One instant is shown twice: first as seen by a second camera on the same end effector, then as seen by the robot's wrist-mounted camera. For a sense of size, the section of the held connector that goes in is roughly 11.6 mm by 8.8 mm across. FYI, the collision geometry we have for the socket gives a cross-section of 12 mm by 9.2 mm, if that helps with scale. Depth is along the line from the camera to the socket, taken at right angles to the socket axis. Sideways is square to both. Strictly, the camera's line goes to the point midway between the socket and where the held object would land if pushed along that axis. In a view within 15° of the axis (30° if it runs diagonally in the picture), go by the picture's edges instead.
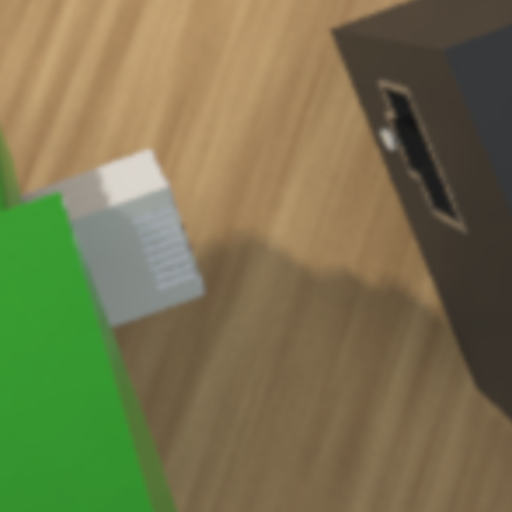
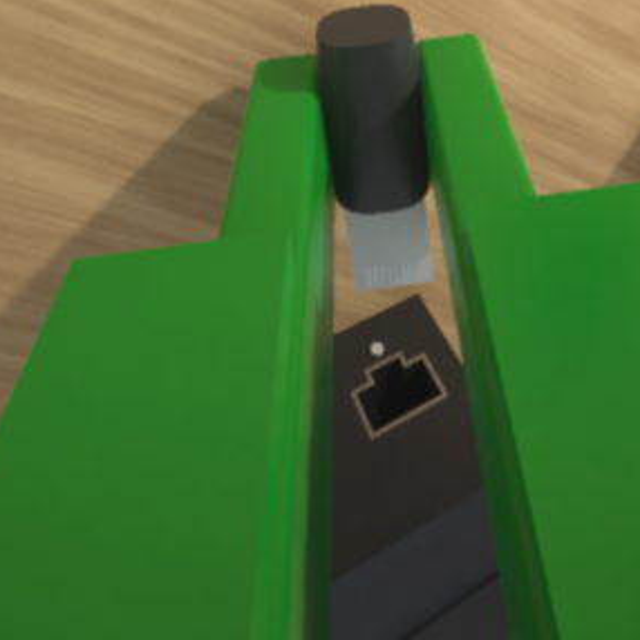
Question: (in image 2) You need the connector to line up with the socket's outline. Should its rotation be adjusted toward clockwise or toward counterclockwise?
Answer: It should be adjusted toward counterclockwise.
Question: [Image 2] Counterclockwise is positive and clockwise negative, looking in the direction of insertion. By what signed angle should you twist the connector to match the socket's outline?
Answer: +21°
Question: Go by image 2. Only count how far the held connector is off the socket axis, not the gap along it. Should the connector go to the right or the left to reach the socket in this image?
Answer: The left
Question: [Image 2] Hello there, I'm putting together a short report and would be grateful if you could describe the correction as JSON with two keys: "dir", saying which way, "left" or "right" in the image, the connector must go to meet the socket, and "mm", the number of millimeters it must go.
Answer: {"dir": "left", "mm": 1.7}
